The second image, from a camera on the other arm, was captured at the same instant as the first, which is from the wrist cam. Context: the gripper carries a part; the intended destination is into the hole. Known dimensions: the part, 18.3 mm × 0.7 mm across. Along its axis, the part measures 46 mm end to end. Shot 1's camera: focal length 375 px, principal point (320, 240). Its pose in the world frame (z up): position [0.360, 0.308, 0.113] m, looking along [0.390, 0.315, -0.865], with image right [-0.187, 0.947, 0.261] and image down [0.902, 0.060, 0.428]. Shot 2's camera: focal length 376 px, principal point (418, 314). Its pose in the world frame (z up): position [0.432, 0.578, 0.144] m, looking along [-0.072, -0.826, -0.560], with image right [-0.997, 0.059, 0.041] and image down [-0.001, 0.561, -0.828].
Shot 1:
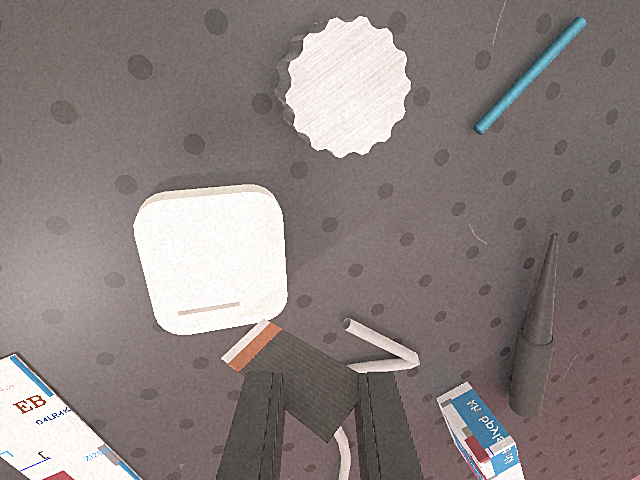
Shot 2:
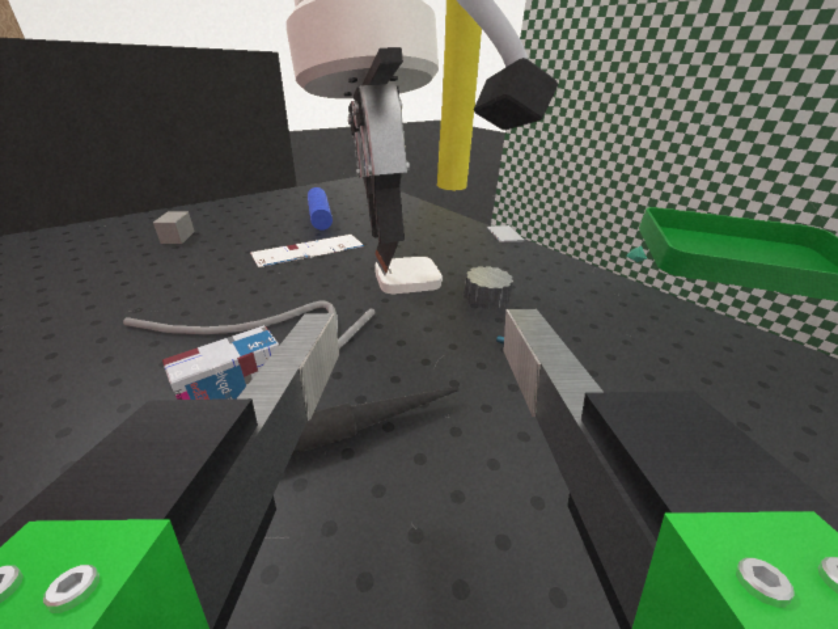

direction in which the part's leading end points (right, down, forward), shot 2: [-0.28, 0.46, 0.84]
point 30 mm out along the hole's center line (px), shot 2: (388, 231)

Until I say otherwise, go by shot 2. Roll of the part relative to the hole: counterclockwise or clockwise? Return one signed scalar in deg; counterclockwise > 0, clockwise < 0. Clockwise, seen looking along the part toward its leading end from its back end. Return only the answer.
19.1

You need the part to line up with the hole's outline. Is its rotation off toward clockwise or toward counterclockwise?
It's off toward counterclockwise.
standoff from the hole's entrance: 6.7 mm
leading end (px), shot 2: (379, 266)

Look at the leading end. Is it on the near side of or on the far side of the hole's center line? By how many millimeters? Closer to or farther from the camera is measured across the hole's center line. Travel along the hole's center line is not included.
near side, 11.0 mm

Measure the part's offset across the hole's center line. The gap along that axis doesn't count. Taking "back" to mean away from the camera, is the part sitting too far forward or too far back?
too far forward
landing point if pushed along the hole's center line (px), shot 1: (241, 325)
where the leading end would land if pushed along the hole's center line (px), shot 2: (379, 274)
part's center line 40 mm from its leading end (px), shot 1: (332, 397)

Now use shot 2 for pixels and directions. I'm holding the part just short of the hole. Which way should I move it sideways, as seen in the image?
Right.

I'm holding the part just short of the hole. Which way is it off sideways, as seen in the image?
Left.
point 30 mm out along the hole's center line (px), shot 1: (209, 378)
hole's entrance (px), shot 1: (209, 309)
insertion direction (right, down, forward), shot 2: [-0.04, 0.83, 0.56]
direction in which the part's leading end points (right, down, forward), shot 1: [-0.70, -0.20, 0.69]
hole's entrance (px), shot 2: (388, 268)
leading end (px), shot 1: (243, 338)

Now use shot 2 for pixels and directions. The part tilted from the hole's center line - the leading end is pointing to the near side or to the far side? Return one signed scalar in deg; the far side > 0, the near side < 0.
28.2

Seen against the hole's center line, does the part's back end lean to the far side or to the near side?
near side

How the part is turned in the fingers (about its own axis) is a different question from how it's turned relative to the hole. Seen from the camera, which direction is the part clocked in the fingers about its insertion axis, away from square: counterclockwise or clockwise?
counterclockwise

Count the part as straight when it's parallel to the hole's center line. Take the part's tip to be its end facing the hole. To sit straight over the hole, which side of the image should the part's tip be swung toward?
Right

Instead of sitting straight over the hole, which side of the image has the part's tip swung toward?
Left

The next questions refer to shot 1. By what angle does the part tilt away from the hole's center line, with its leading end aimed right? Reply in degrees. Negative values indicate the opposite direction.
-29.0

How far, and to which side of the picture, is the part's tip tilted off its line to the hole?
29.0° to the left
